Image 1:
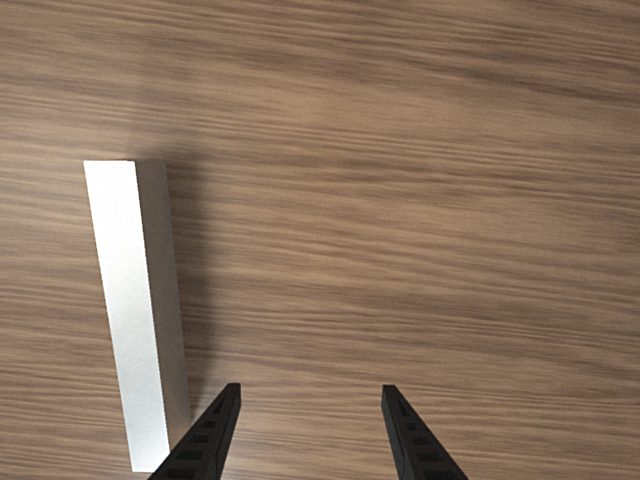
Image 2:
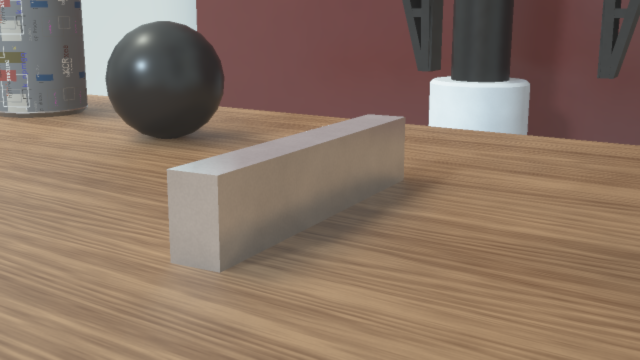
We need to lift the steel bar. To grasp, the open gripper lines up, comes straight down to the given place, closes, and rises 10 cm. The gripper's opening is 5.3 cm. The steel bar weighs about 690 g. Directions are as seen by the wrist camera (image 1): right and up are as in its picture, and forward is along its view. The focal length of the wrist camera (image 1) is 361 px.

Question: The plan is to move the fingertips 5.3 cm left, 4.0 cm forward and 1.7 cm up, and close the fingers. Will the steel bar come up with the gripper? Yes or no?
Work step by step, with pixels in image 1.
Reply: Open fingertips: [149, 324] and [258, 326]
Their height above the table: 1.5 cm
Way in: a finger hits the steel bar at [133, 331].
Answer: No
